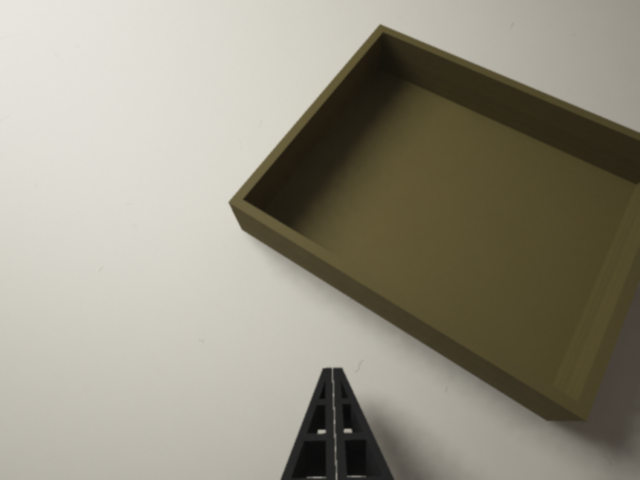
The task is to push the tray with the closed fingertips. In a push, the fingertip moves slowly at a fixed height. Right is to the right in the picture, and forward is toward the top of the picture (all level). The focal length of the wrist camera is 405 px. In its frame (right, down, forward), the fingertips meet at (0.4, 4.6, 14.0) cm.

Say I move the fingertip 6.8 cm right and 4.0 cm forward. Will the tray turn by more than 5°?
Yes

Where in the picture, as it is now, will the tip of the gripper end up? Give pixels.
(511, 263)

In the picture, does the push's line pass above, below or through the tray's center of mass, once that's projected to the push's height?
Below it
